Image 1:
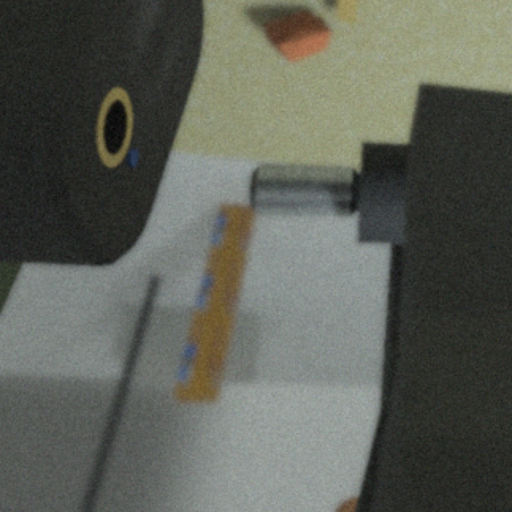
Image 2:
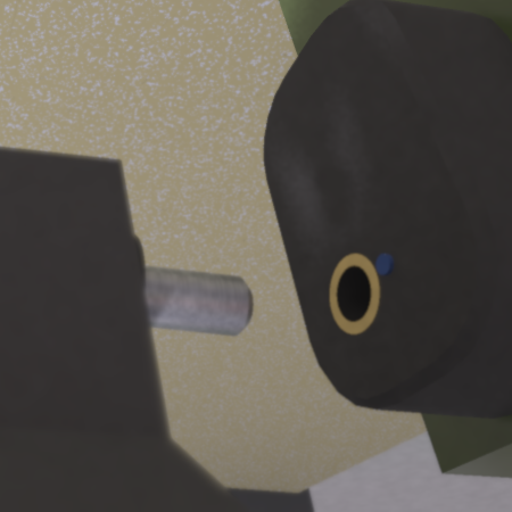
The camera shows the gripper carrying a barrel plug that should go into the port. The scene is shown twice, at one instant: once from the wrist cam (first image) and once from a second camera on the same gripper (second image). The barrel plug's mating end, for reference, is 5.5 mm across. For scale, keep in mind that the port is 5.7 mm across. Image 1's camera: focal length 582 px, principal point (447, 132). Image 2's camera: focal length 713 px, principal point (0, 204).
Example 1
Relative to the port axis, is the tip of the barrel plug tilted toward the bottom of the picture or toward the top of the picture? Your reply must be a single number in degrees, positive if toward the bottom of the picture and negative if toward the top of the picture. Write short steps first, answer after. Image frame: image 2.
Tip at (243, 306)
10 mm back along its center line: (137, 295)
If it were straight, that would be at (138, 297)
The difference has a component of 2.1 px toward the top of the picture
At about 11.15 px/mm, that's 2.1 / 11.15 = 0.2 mm
Its back end leans asin(0.2 / 10) = 1° that way, so its tip points toward the bottom of the picture
Final answer: 1
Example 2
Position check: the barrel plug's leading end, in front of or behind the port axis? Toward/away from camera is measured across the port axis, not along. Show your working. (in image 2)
Image 2: tip at (243, 306), port at (353, 293)
Image 1: tip at (252, 188), port at (115, 127)
Let g be the gap along the axis, d the offset away from image 2's camera, and s the offset downward in image 2
s ≈ 2.2 mm
In image 2 it looks 8.9 mm out along the axis: 0.83 g + 0.55 d - 0.01 s = 8.9
In image 1 it looks 5.2 mm across the axis (down is positive): -0.91 d + 0.41 s = 5.2
Solving: g = 13.9 mm, d = -4.7 mm
Final answer: In front
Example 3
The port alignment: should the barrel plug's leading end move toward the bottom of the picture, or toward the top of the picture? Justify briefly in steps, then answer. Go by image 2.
Tip at (243, 306), port at (353, 293)
Gap along the axis ≈ 13.9 mm
Pushed straight in, it lands at (384, 319)
Its miss has a component of 22.9 px toward the bottom of the picture
Scale that way ≈ 10.32 px/mm
Offset = 22.9 / 10.32 = 2.2 mm
Final answer: Up
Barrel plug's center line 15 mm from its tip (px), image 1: (397, 193)
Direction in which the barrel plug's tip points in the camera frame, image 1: [-0.99, -0.04, -0.14]
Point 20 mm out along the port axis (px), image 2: (163, 275)
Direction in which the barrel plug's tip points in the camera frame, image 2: [0.99, 0.12, 0.08]
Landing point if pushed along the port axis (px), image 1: (110, 179)
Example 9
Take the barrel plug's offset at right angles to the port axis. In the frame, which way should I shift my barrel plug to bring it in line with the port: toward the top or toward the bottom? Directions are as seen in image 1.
top
